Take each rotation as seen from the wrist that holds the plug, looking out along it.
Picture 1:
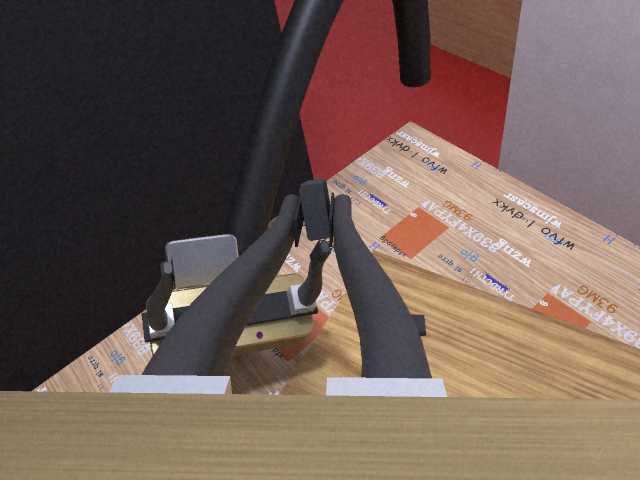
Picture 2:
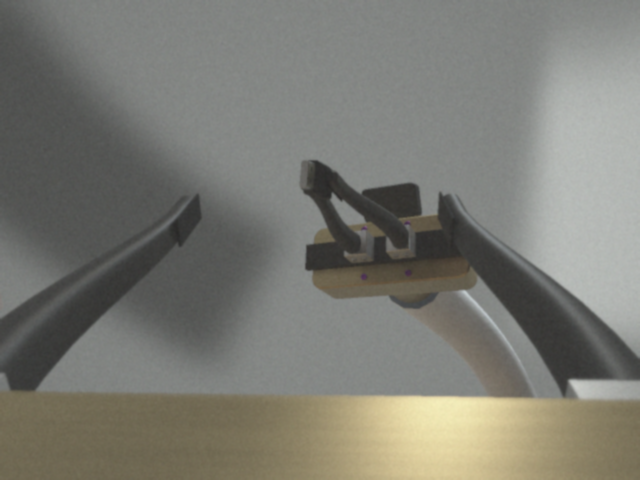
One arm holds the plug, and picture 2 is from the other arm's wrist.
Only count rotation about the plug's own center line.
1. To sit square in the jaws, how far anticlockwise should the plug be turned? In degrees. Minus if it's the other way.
-8.9

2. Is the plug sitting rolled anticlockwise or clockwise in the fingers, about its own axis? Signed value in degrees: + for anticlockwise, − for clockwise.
8.9
